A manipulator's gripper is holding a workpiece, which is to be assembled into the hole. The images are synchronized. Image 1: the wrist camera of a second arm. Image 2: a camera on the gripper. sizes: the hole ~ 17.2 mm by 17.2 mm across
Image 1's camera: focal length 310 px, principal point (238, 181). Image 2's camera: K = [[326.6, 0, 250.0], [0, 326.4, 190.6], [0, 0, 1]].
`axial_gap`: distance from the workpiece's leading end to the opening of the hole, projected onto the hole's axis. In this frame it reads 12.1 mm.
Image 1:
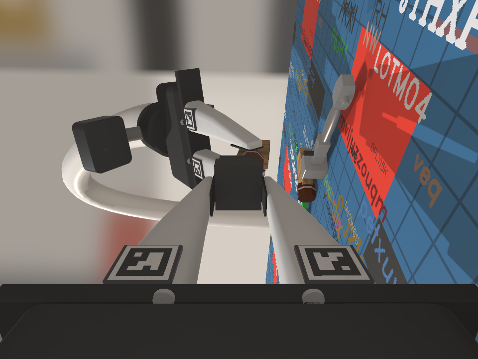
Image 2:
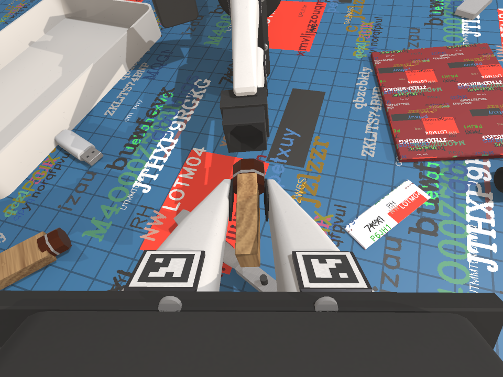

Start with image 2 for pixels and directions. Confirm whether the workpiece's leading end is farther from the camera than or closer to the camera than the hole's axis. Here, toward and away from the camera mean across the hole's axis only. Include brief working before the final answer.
Image 2: leading end at (249, 166), hole at (245, 138)
Image 1: leading end at (250, 167), hole at (238, 172)
Let g be the gap along the axis, d the offset away from image 2's camera, and s the offset to the right in image 2
s ≈ 1.8 mm
In image 2 it looks 13.7 mm out along the axis: 0.71 g + 0.7 d - 0.01 s = 13.7
In image 1 it looks 7.4 mm across the axis (right is positive): 0.99 d + 0.11 s = 7.4
Solving: g = 12.1 mm, d = 7.3 mm
=> Farther
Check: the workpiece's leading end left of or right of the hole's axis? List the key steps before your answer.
Leading end at (249, 166), hole at (245, 138)
Gap along the axis ≈ 12.1 mm
Pushed straight in, it lands at (249, 148)
Its miss has a component of 3.6 px right
Scale that way ≈ 1.98 px/mm
Offset = 3.6 / 1.98 = 1.8 mm
=> Right
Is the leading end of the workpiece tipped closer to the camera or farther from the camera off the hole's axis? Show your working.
If it were straight, the workpiece would be seen about 50° from end-on
It's seen about 58° from end-on
Its tail end leans 58 - 50 = 8° farther from the camera, so its leading end points closer to the camera
=> Closer
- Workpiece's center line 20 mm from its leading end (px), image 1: (253, 157)
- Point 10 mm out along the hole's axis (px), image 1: (238, 166)
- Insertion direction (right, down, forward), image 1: [0.00, 0.37, -0.93]
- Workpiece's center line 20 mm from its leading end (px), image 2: (248, 203)
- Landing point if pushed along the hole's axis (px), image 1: (251, 174)
